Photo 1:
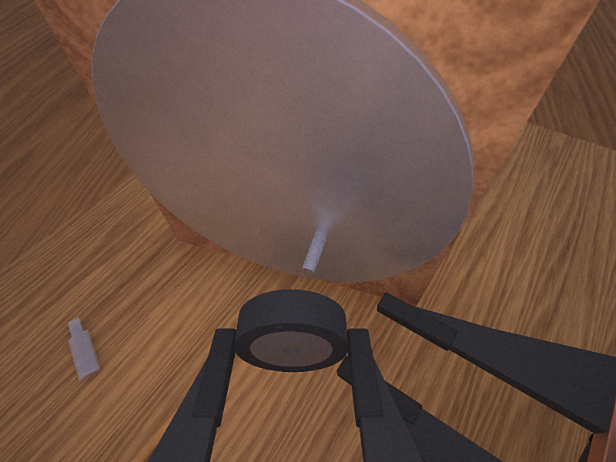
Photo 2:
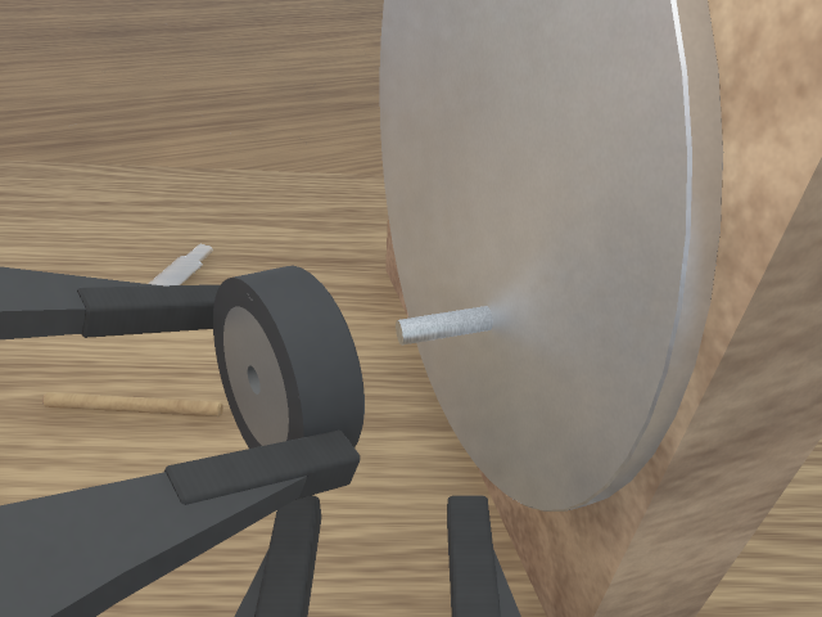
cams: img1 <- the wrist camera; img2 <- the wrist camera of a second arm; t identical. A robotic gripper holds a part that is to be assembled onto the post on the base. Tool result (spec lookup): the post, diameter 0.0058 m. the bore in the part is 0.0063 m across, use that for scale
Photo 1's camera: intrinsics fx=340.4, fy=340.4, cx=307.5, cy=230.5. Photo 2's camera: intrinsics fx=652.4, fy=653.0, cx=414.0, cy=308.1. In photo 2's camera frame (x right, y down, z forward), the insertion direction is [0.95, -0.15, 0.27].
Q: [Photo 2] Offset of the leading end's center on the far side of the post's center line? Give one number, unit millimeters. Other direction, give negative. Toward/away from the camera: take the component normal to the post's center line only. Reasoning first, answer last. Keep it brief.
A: Photo 2: leading end at (312, 362), post at (399, 332)
Photo 1: leading end at (292, 317), post at (307, 271)
Let g be the gap along the axis, d the offset away from photo 2's camera, and s the offset downward in photo 2
s ≈ 3.3 mm
In photo 2 it looks 20.2 mm out along the axis: 0.97 g + 0.24 d = 20.2
In photo 1 it looks 0.6 mm across the axis (right is positive): -0.58 d + 0.81 s = 0.6
Solving: g = 19.9 mm, d = 3.6 mm
Answer: 3.6
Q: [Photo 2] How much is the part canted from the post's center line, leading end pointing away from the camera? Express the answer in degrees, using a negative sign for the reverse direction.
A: 18
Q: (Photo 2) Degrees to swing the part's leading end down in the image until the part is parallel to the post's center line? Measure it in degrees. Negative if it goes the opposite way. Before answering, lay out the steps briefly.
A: Leading end at (312, 362)
10 mm back along its center line: (271, 374)
If it were straight, that would be at (267, 369)
The difference has a component of 5.2 px down in the image
At about 4.6 px/mm, that's 5.2 / 4.6 = 1.1 mm
Its tail end leans asin(1.1 / 10) = 6° that way, so its leading end points up in the image
Answer: 6
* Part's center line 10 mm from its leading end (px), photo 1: (291, 340)
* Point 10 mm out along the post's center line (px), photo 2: (356, 339)
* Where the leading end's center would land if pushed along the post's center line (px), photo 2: (397, 347)
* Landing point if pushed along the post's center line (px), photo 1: (307, 276)
